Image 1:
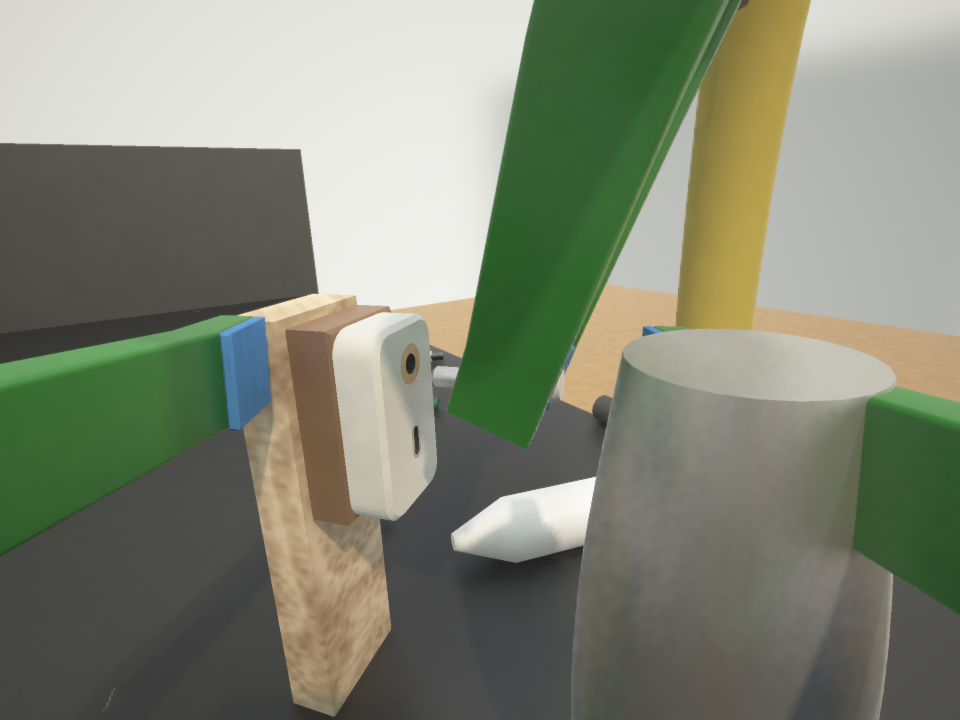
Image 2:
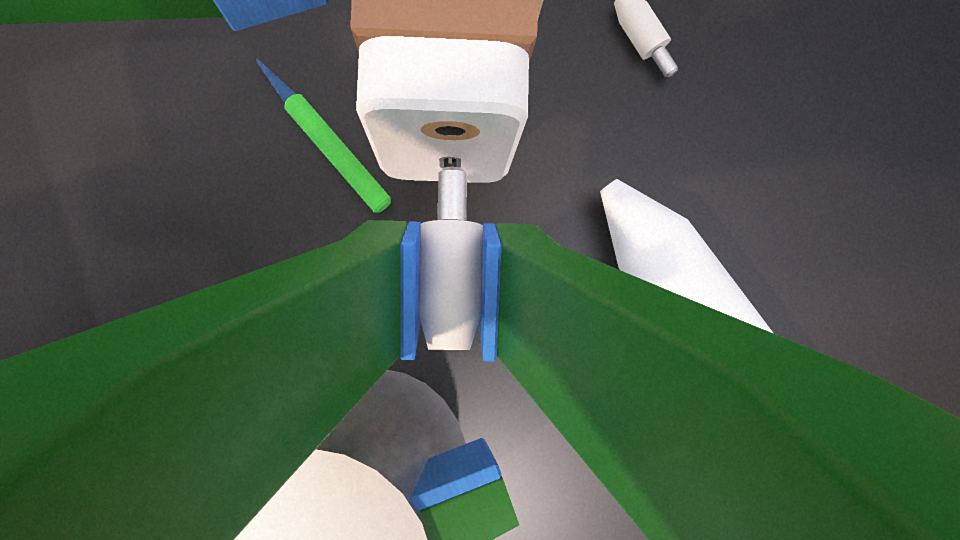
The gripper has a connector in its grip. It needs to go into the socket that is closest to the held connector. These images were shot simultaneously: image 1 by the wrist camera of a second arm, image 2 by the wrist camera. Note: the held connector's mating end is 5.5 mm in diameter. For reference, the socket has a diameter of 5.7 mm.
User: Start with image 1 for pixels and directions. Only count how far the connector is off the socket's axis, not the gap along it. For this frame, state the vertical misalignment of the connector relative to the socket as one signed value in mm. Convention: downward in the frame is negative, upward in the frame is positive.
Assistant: -2.8 mm
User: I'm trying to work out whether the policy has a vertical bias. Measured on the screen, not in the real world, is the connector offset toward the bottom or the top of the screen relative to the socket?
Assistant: Bottom
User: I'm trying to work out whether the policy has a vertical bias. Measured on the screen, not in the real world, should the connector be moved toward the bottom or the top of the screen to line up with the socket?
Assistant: Top
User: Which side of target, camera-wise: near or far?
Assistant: Far.
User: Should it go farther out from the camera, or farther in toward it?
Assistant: Farther in toward the camera, 1.8 mm.
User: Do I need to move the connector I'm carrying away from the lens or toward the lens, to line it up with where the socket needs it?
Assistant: I need to move it toward the lens.
